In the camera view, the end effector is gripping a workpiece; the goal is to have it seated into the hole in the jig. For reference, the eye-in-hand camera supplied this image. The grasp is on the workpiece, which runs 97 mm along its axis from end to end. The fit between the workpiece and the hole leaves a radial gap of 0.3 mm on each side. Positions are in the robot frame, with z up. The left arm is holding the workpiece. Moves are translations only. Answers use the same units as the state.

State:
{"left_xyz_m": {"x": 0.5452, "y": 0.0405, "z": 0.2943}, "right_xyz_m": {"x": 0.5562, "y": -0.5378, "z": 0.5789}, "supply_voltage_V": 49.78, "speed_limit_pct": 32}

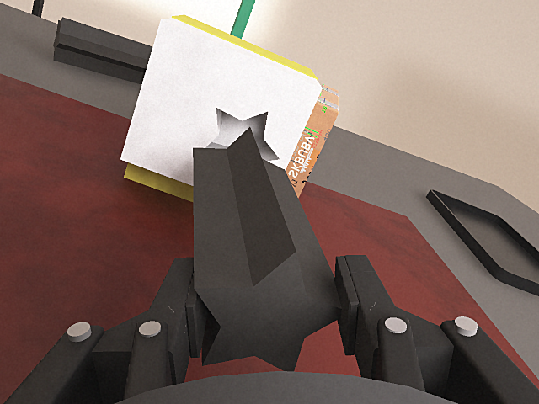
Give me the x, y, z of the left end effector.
{"x": 0.5452, "y": 0.0405, "z": 0.2943}
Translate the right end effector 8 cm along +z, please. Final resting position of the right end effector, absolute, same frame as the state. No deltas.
{"x": 0.5562, "y": -0.5378, "z": 0.6589}
